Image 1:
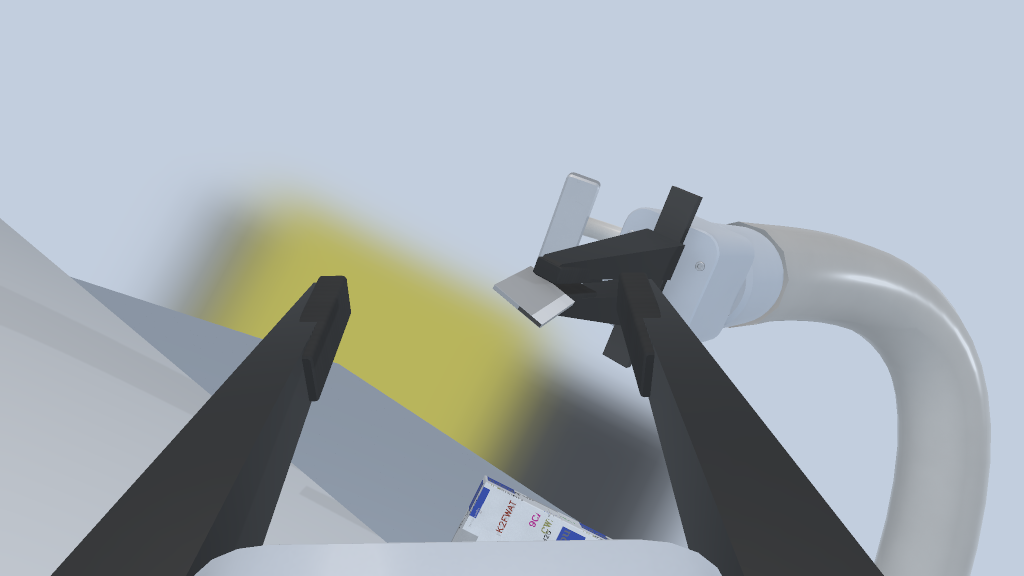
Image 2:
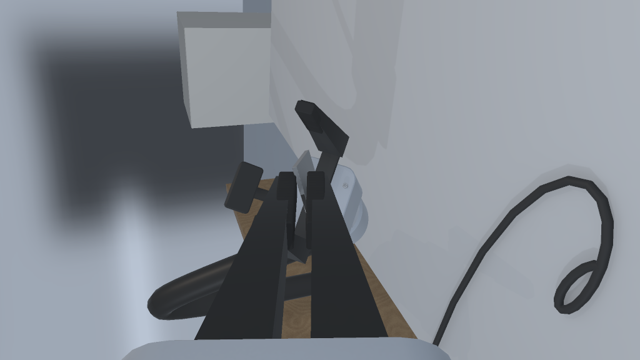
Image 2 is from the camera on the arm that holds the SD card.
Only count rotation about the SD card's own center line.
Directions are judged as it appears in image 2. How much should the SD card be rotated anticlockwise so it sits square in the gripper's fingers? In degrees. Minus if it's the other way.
-15
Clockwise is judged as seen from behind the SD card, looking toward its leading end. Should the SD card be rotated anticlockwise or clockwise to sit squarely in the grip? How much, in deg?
15° clockwise
